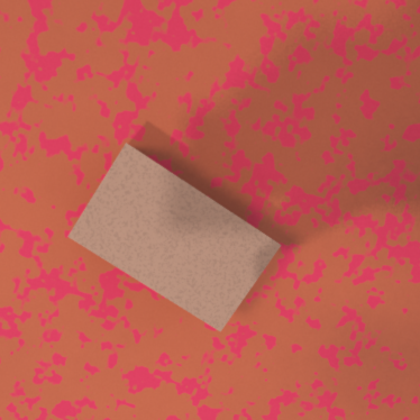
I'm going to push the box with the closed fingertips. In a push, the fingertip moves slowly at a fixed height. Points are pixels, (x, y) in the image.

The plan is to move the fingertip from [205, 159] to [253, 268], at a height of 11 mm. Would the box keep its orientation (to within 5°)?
No
